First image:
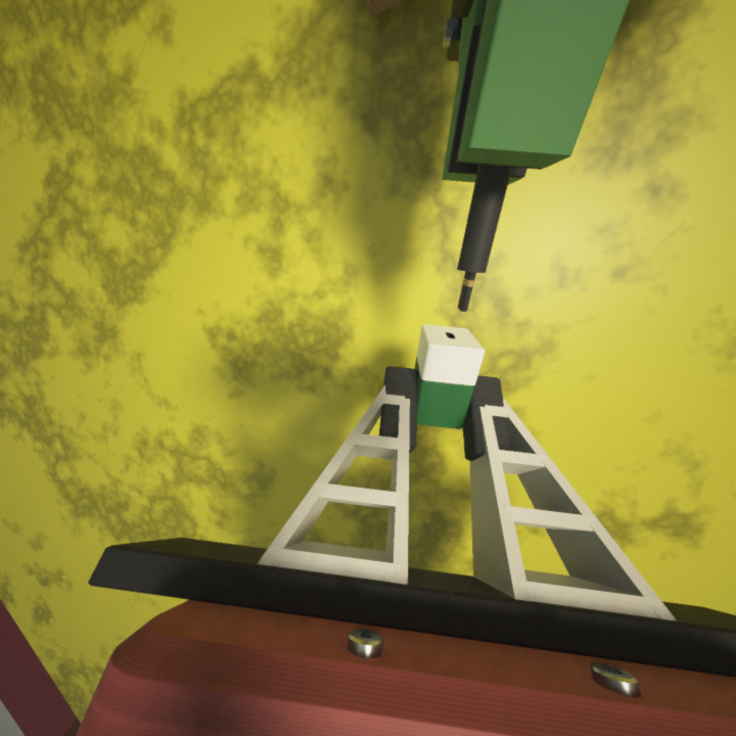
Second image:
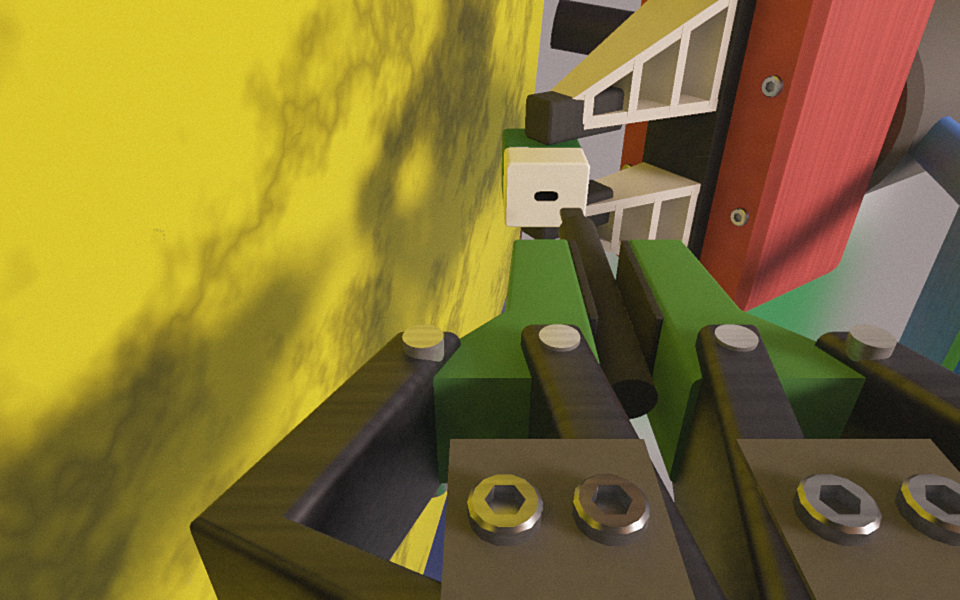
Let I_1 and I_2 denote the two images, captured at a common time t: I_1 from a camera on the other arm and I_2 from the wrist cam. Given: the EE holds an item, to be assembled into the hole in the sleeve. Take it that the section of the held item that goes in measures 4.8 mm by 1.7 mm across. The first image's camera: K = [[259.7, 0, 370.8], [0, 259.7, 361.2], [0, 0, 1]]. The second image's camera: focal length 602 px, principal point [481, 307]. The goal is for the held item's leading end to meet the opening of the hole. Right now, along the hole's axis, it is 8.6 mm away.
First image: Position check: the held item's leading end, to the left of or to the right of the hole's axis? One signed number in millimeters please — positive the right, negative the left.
1.4

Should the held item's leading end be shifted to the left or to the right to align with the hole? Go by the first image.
left

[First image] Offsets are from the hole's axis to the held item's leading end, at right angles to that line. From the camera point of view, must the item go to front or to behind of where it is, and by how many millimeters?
To behind, 4.0 mm

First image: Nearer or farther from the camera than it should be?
nearer

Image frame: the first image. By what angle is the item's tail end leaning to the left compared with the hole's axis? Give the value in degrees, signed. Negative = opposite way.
0.2
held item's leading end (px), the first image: [461, 309]
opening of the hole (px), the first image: [450, 335]
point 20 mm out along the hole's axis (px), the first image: [467, 260]
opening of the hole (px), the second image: [546, 196]
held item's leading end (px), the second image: [570, 211]
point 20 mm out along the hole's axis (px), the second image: [555, 236]
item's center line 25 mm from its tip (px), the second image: [589, 270]
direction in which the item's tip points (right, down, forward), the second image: [0.00, -0.54, 0.84]
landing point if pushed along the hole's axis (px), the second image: [565, 195]
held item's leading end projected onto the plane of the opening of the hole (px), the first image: [454, 340]
